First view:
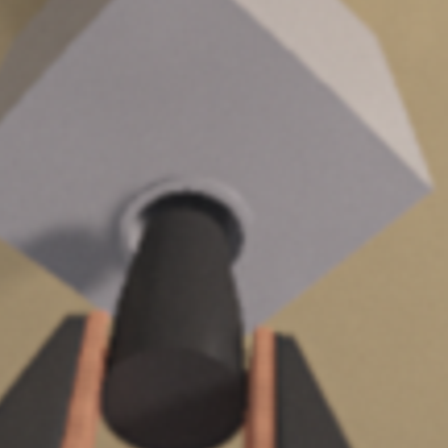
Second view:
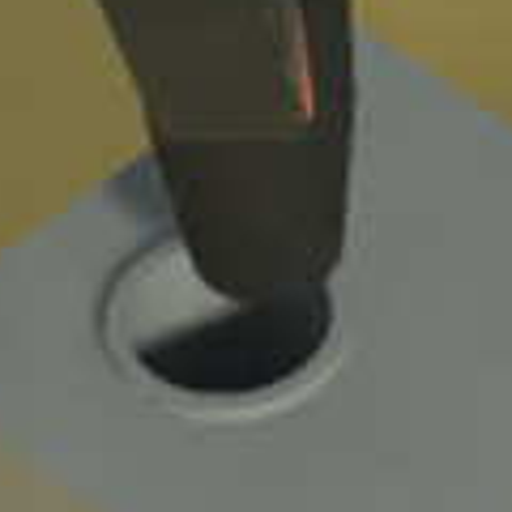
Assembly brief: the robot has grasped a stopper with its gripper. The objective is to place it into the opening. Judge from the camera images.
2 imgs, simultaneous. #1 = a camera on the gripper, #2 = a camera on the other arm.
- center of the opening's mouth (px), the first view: (186, 238)
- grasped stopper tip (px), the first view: (182, 246)
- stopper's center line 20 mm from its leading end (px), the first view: (177, 338)
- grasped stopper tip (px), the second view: (266, 246)
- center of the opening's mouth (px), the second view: (228, 316)
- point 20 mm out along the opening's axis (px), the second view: (206, 139)
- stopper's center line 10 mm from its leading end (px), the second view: (256, 157)
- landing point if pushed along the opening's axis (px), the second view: (274, 311)
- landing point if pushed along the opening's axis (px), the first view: (184, 217)
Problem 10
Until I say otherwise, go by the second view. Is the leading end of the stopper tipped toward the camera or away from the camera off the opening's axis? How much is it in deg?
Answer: 0 deg
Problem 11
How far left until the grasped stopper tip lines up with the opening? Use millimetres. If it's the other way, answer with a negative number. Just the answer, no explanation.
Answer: 3.7
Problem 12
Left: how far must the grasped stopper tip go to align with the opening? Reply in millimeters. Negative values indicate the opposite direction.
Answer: 3.7
